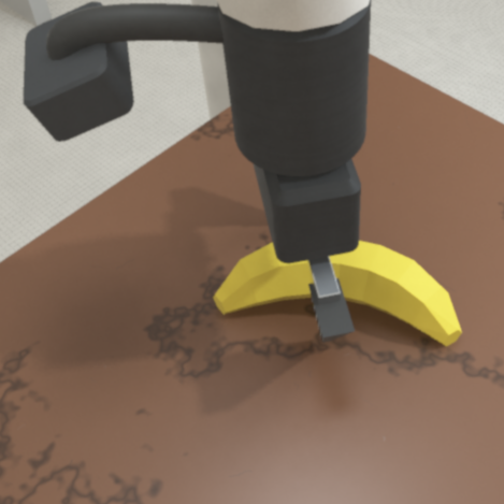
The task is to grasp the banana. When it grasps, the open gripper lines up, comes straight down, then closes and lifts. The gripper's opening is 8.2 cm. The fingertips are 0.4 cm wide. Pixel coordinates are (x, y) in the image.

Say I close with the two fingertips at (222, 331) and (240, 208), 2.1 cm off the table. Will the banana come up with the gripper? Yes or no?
No
